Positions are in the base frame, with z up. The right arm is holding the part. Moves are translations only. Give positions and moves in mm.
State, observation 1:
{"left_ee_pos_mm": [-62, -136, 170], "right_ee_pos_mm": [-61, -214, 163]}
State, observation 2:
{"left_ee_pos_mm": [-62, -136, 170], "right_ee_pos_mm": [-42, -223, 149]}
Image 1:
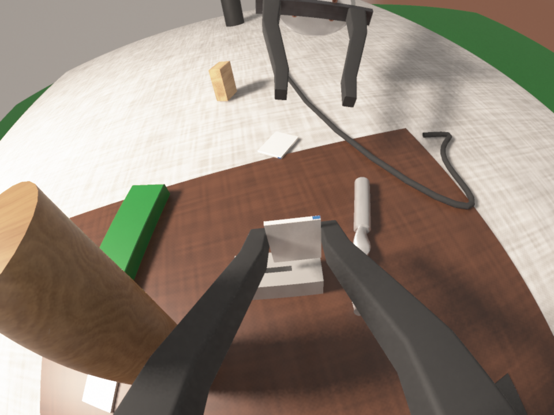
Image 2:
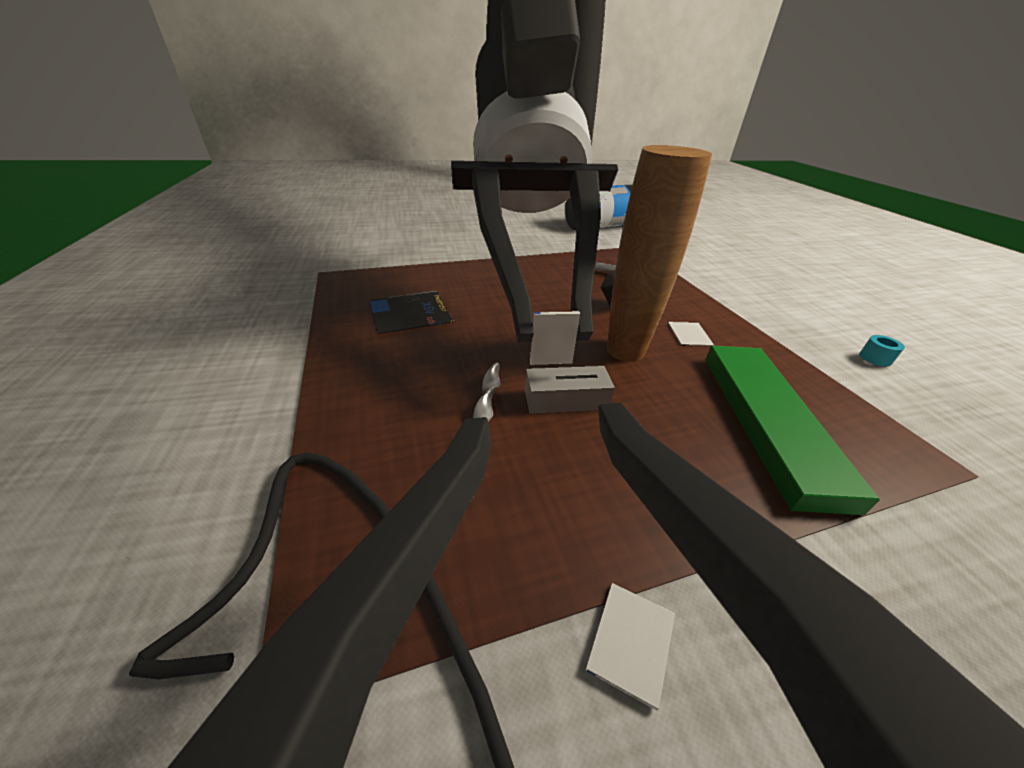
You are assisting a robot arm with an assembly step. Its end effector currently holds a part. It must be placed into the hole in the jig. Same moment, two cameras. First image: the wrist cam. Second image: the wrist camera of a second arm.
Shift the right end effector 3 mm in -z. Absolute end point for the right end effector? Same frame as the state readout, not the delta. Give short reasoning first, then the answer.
Now at [-42, -223, 149]
Move by [0, 0, -3]
x: -42 + 0 = -42
y: -223 + 0 = -223
z: 149 - 3 = 146
Answer: [-42, -223, 146]
